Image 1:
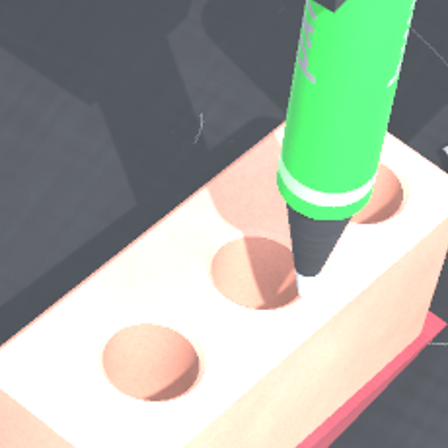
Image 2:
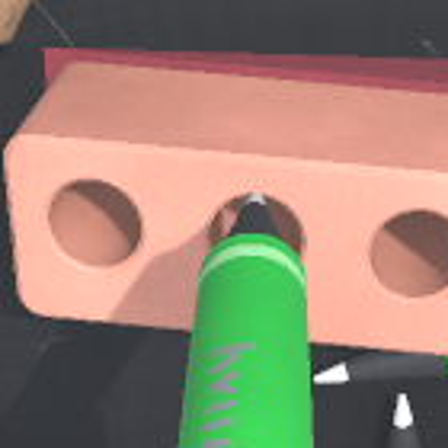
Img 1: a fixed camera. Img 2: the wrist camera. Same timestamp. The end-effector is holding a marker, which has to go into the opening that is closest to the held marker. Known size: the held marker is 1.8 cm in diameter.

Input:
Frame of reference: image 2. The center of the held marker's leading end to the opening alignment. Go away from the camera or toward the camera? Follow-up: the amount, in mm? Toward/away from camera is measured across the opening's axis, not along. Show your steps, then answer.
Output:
Image 2: leading end at (255, 195), opening at (254, 242)
Image 1: leading end at (302, 292), opening at (258, 269)
Let g be the gap along the axis, d the offset away from image 2's camera, and s the offset to the right in image 2
s ≈ -1.9 mm
In image 2 it looks -8.6 mm out along the axis: 0.45 g + 0.89 d + 0.01 s = -8.6
In image 1 it looks -2.6 mm out along the axis: 0.66 g + 0.48 d - 0.58 s = -2.6
Solving: g = 2.2 mm, d = -10.8 mm
Answer: away, 10.8 mm
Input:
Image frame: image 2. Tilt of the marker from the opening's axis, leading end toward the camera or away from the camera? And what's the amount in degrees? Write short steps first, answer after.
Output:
Leading end at (255, 195)
50 mm back along its center line: (250, 328)
If it were straight, that would be at (222, 329)
The difference has a component of 7.1 px toward the camera
At about 5.51 px/mm, that's 7.1 / 5.51 = 1.3 mm
Its back end leans asin(1.3 / 50) = 1° that way, so its leading end points away from the camera
Answer: away, 1°
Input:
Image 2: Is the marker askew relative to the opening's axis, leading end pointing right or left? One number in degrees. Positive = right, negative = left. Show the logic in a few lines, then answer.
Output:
Leading end at (255, 195)
50 mm back along its center line: (250, 328)
If it were straight, that would be at (222, 329)
The difference has a component of 26.8 px right
At about 6.41 px/mm, that's 26.8 / 6.41 = 4.2 mm
Its back end leans asin(4.2 / 50) = 5° that way, so its leading end points left
Answer: -5
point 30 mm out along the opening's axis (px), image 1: (282, 166)
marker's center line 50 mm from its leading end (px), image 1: (335, 129)
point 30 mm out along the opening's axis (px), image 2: (237, 318)
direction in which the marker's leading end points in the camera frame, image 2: [0.00, -0.63, 0.77]
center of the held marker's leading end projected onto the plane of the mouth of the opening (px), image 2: (256, 190)
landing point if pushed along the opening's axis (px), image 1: (301, 299)
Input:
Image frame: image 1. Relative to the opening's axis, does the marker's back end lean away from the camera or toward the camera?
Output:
toward
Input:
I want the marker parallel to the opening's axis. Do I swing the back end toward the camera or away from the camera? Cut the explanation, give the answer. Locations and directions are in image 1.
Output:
away
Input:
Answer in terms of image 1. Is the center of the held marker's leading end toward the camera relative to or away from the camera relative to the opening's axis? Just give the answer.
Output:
toward
